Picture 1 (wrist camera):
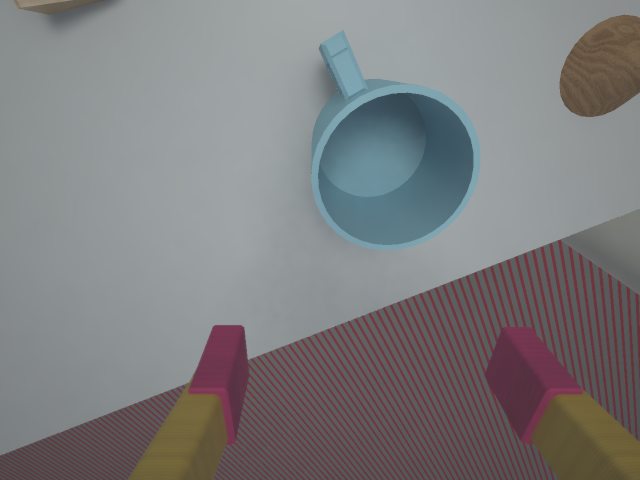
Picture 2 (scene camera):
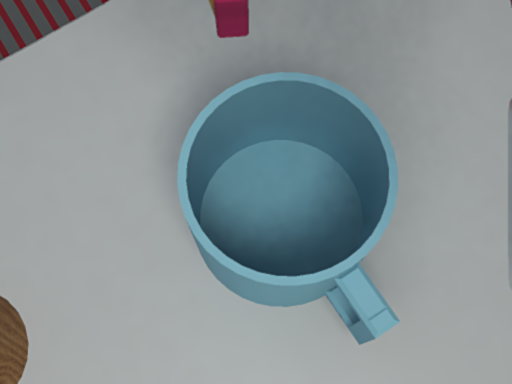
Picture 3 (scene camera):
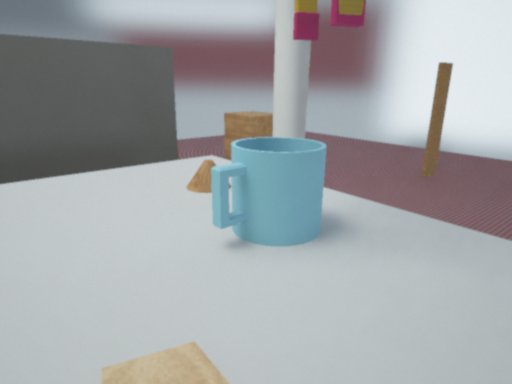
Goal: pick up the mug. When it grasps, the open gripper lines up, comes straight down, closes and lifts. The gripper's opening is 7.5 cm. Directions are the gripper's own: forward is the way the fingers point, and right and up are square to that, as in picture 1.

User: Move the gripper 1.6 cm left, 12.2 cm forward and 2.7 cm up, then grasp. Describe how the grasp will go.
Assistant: It's held firmly, and lifts cleanly.

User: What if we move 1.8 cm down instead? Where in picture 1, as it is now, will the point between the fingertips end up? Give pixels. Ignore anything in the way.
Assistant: (365, 391)

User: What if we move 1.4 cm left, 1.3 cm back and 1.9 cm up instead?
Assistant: (331, 336)

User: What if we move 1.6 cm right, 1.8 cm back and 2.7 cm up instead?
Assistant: (468, 326)

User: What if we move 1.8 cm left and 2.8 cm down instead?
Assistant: (311, 409)

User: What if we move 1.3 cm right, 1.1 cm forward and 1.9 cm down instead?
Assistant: (396, 366)

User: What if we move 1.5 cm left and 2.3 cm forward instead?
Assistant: (320, 303)

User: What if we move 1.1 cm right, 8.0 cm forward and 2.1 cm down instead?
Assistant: (364, 268)
